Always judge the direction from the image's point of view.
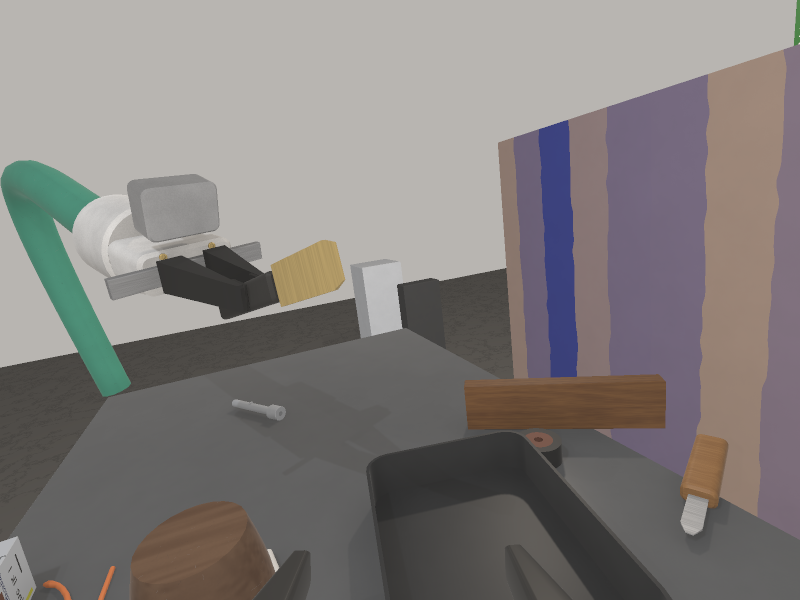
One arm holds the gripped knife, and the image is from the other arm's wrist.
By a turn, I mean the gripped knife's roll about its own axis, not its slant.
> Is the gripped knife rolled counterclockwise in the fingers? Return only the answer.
No

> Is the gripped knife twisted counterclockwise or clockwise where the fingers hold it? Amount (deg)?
8° clockwise
